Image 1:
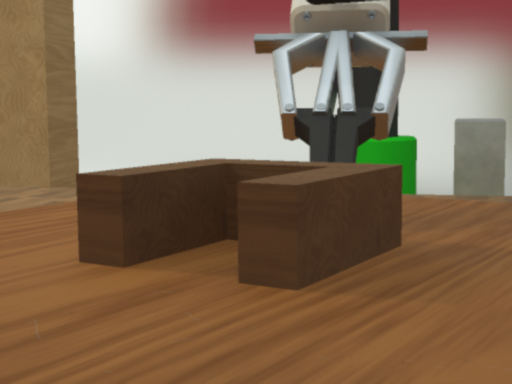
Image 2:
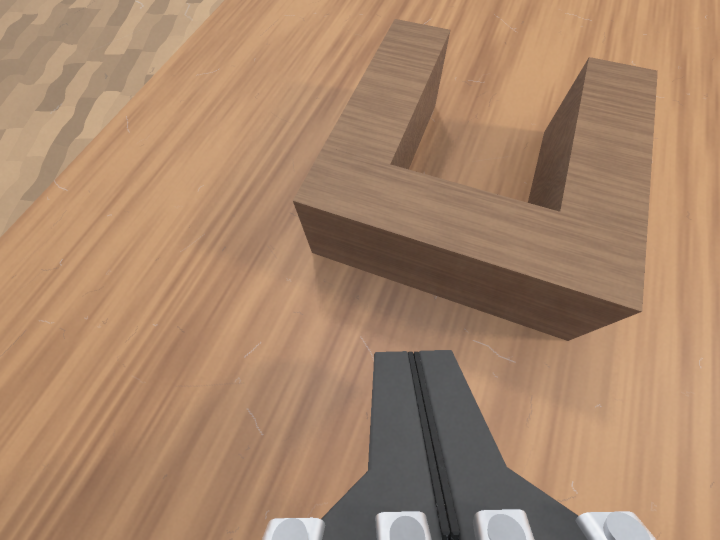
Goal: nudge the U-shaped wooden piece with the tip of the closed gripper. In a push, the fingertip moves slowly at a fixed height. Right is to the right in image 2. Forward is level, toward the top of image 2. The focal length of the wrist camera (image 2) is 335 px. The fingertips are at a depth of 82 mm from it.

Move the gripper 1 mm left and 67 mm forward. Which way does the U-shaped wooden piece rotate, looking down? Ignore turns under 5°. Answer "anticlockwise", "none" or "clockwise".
clockwise

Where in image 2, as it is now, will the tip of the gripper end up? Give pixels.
(395, 158)

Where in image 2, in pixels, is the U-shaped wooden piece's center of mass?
(469, 182)
